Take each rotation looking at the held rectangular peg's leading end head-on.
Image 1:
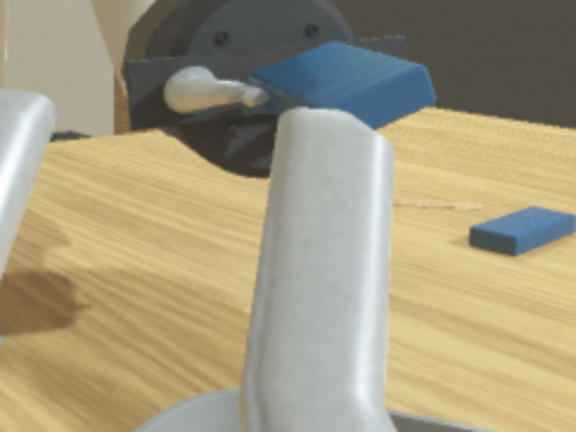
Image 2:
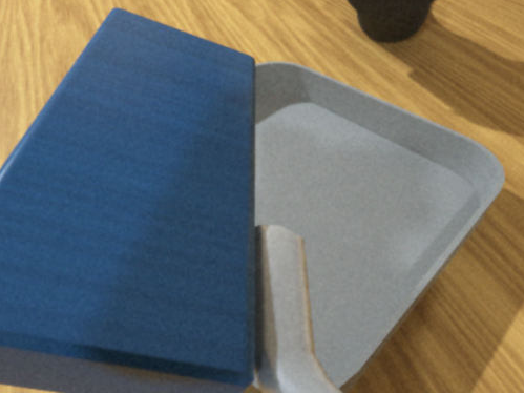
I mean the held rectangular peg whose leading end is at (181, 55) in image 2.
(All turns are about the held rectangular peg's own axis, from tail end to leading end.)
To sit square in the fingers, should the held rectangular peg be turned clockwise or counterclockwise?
clockwise
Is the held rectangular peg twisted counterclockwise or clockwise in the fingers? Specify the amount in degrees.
16.0° counterclockwise
